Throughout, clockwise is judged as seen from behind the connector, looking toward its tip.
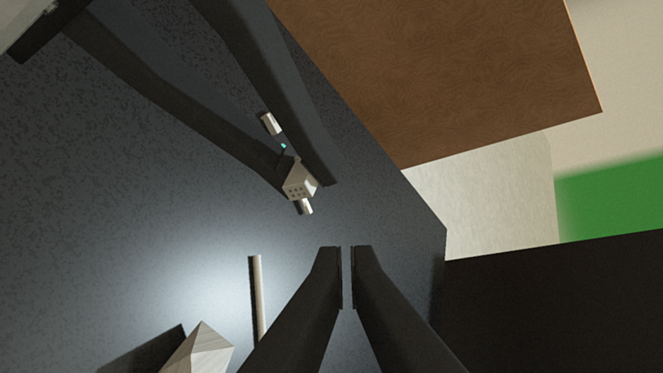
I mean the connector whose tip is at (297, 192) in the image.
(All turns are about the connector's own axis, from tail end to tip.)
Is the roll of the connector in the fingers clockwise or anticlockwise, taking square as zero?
anticlockwise

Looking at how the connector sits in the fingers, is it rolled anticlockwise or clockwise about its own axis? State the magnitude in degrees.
anticlockwise, 8°
